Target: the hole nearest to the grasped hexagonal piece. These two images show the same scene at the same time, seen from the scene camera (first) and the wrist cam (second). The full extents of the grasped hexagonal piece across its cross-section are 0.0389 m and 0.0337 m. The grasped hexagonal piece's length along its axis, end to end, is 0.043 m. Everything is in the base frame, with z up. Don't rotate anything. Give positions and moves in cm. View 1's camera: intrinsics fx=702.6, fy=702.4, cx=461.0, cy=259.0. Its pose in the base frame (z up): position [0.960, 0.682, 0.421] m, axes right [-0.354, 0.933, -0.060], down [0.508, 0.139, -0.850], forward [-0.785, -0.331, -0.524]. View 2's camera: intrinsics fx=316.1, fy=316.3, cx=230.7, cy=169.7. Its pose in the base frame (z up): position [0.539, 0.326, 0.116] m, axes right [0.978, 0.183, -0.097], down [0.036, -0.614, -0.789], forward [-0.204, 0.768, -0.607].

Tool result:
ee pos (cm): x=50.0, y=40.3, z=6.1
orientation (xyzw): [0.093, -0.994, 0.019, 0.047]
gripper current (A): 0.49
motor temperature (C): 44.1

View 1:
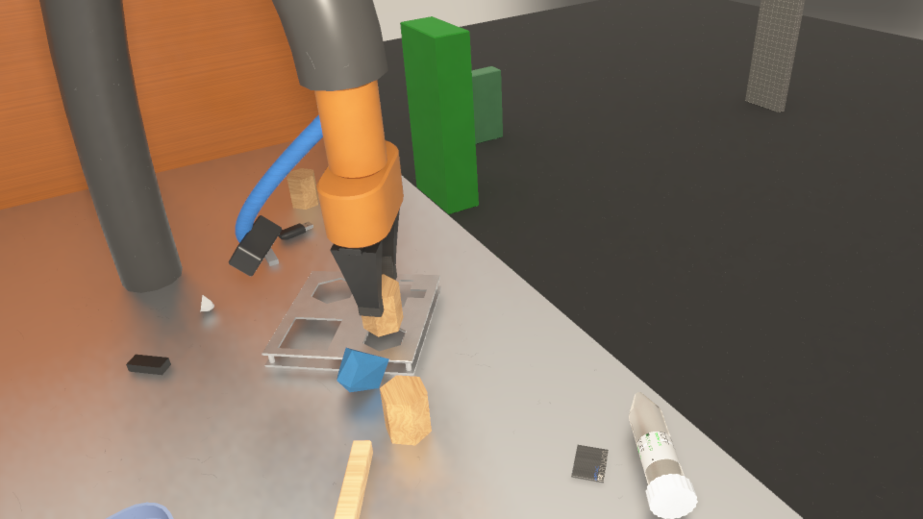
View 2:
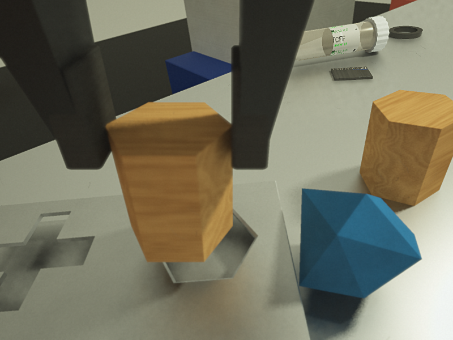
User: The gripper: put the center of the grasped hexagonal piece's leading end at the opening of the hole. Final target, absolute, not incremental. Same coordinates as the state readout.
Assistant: x=50.7, y=40.6, z=5.0
